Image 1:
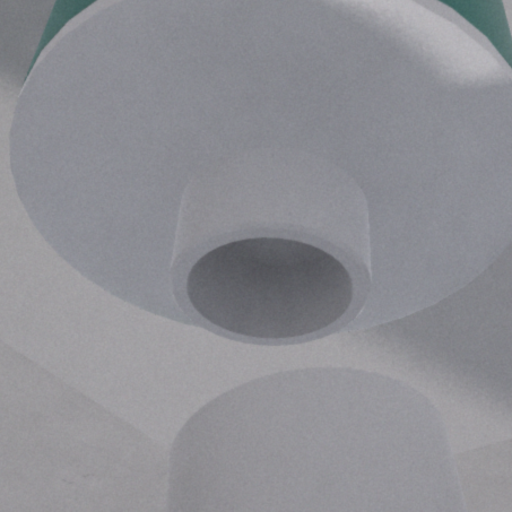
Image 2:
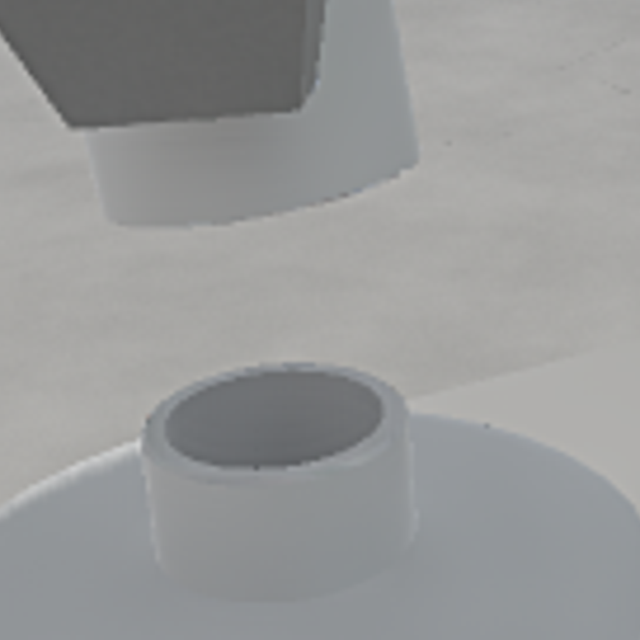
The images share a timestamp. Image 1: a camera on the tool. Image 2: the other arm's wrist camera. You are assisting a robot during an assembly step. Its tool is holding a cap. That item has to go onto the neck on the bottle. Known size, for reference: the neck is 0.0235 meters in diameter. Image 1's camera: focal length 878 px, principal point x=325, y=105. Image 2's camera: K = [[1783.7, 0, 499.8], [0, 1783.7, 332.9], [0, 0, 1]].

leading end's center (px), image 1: x=309, y=457
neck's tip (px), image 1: x=270, y=291
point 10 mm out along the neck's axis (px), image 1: x=265, y=368
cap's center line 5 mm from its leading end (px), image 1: x=314, y=504
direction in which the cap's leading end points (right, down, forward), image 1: [-0.11, -0.56, 0.82]
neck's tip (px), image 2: x=274, y=417
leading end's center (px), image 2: x=263, y=183
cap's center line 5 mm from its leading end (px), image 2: x=251, y=126
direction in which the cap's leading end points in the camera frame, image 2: [0.16, 0.94, 0.29]
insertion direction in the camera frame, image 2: [0.04, 0.91, 0.40]
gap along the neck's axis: 19.9 mm
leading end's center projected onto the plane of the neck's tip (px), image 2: x=283, y=393
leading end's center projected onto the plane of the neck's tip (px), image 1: x=311, y=290
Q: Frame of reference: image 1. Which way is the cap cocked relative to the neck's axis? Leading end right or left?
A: left
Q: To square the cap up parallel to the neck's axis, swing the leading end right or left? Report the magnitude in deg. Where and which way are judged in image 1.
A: right, 6°
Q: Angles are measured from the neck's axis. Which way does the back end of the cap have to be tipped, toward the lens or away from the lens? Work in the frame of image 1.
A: Away from the lens
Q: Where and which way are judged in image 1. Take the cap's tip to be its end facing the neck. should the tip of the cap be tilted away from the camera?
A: no
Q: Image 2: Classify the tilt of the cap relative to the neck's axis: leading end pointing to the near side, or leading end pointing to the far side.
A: near side
